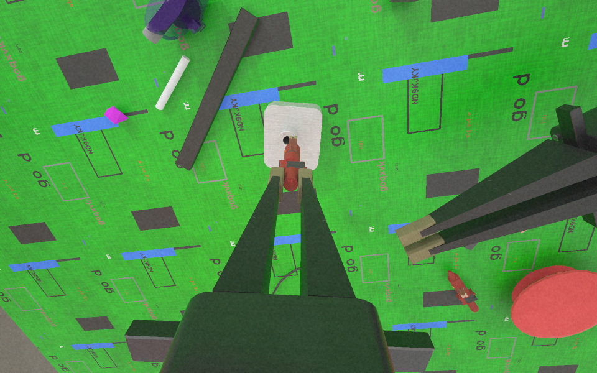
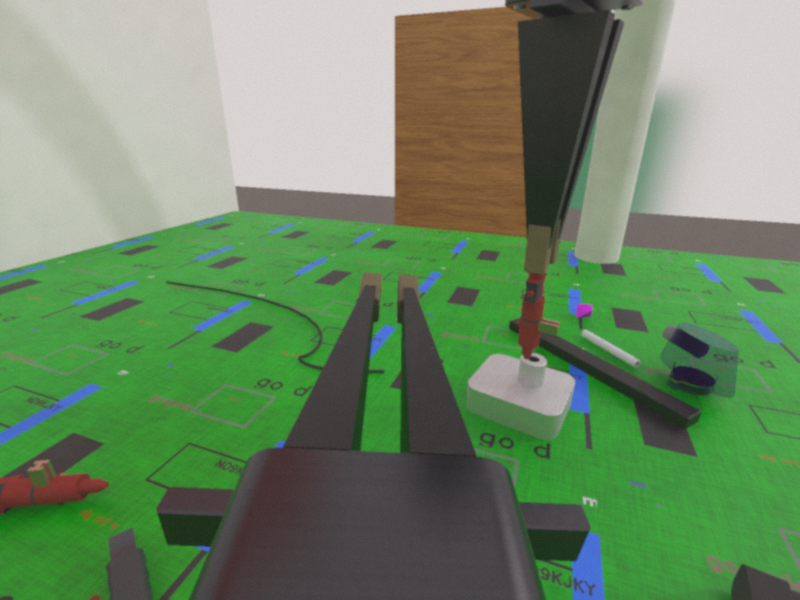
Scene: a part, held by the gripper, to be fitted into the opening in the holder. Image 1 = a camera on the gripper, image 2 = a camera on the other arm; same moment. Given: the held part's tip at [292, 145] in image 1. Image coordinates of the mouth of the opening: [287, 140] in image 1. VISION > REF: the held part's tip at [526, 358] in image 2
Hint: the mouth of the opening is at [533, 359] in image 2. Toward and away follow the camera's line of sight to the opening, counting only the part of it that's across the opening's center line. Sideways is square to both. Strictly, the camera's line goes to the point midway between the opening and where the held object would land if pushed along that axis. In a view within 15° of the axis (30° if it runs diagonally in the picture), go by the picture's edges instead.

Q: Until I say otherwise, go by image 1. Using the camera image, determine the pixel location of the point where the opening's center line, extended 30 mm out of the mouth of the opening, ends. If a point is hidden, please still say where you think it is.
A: [283, 152]

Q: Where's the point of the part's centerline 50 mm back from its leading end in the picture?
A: [291, 169]

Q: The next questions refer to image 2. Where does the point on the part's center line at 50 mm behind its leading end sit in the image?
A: [535, 286]

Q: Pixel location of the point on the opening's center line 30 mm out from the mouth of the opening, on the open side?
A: [540, 317]

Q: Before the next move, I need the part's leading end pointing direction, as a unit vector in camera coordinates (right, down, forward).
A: [0.03, 0.90, 0.44]

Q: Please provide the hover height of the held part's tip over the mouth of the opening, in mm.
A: 2.0 mm

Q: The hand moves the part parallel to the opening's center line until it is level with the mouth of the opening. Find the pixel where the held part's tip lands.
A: [525, 361]

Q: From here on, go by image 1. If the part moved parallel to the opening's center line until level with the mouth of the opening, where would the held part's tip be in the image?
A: [293, 144]

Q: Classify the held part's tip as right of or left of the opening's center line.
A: Right

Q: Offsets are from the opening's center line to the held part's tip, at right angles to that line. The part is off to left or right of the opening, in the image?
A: Right

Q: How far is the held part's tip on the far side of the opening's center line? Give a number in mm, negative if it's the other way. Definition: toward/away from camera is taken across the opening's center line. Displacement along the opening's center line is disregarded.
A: 2.4

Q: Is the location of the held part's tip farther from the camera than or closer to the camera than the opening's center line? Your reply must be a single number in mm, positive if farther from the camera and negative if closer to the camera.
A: 2.4
